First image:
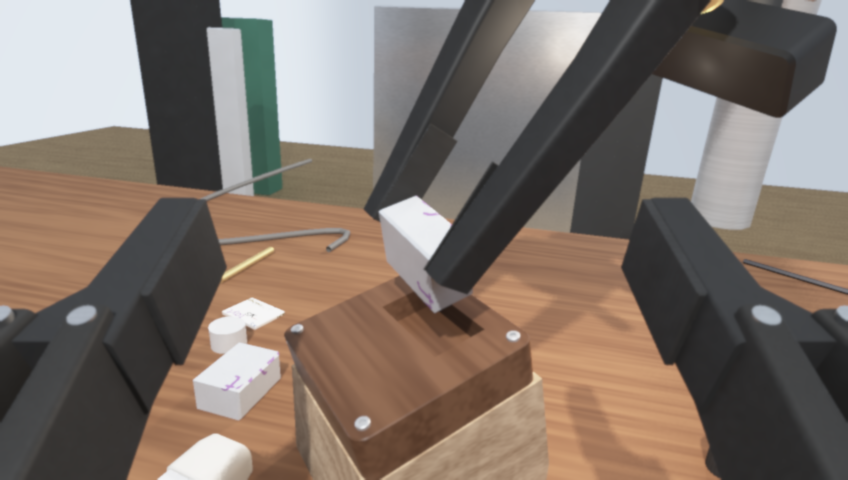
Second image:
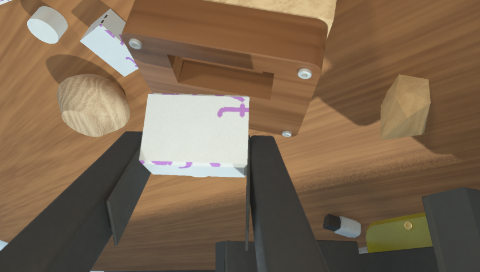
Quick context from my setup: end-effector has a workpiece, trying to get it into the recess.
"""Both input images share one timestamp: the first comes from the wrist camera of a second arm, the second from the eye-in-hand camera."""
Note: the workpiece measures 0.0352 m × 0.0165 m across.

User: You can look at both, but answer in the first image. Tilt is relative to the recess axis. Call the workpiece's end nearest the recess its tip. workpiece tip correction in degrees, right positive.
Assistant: 4

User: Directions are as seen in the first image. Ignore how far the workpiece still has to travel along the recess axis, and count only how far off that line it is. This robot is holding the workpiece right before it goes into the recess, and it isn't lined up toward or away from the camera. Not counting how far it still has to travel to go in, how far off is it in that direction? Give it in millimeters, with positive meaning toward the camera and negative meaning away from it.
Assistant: -5.7 mm

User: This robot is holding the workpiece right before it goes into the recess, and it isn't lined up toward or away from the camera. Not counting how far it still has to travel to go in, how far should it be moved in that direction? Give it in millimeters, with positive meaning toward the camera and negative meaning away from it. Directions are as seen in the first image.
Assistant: +5.7 mm

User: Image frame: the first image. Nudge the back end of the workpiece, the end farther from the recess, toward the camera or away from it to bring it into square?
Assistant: Away from it

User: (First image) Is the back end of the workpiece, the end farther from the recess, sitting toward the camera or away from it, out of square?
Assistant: Toward the camera

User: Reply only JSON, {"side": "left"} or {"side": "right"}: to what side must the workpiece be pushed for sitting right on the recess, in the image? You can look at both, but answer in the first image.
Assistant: {"side": "left"}

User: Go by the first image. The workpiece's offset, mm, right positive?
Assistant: 2.0 mm
